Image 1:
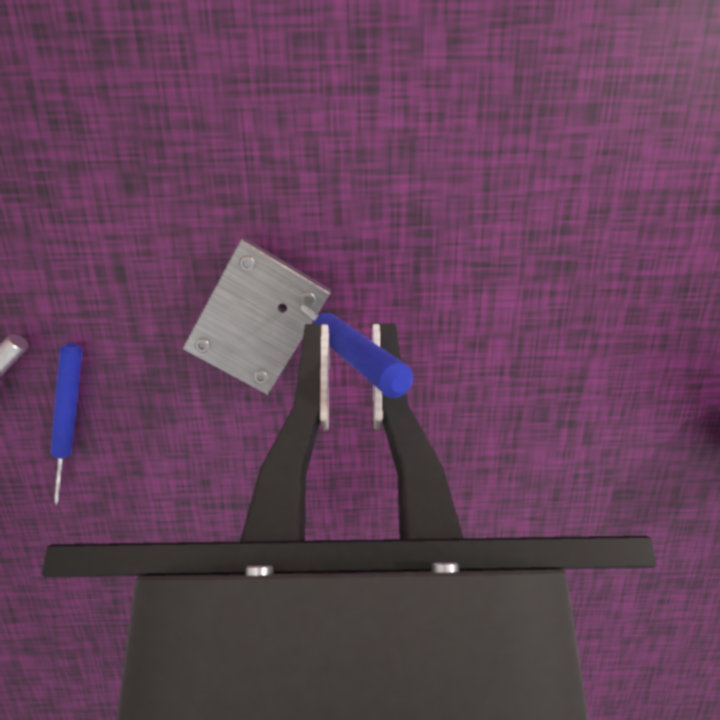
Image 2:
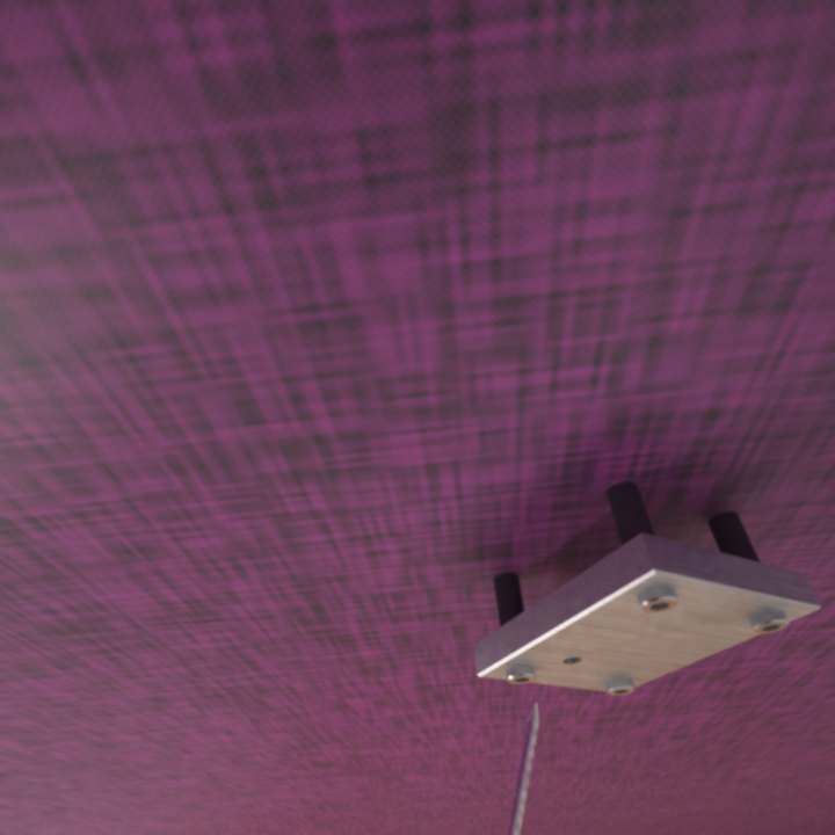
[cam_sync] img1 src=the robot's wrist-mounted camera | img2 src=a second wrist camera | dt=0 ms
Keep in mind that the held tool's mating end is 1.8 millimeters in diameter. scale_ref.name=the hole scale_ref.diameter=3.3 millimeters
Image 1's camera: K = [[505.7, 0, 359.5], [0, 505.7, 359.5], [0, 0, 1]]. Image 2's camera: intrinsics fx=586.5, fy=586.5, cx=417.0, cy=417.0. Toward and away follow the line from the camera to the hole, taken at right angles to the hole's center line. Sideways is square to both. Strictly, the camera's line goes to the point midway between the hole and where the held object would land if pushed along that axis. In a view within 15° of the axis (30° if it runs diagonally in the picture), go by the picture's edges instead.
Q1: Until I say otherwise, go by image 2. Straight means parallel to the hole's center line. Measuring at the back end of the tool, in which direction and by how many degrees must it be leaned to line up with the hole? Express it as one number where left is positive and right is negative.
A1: -21°
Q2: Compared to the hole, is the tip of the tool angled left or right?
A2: Right.
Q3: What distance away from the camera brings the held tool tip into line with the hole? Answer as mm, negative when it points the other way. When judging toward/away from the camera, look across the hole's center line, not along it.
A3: -1.1
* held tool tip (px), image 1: [301, 306]
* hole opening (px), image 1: [282, 308]
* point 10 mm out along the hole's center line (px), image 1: [278, 316]
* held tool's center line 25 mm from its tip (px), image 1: [324, 324]
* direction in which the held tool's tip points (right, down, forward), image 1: [-0.37, -0.30, 0.88]
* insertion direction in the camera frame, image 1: [-0.02, -0.36, 0.93]
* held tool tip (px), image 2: [536, 702]
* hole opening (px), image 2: [572, 660]
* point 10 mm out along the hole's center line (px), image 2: [586, 725]
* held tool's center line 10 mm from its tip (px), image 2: [525, 768]
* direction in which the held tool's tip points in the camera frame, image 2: [0.30, -0.77, 0.57]
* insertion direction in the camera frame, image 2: [-0.05, -0.76, 0.65]
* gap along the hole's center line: 5.6 mm
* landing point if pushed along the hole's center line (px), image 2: [530, 667]
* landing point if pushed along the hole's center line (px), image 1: [302, 302]
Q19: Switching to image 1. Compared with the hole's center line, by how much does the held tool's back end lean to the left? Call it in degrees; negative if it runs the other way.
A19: -18
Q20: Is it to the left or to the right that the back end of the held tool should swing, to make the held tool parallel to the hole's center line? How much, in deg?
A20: 18° left
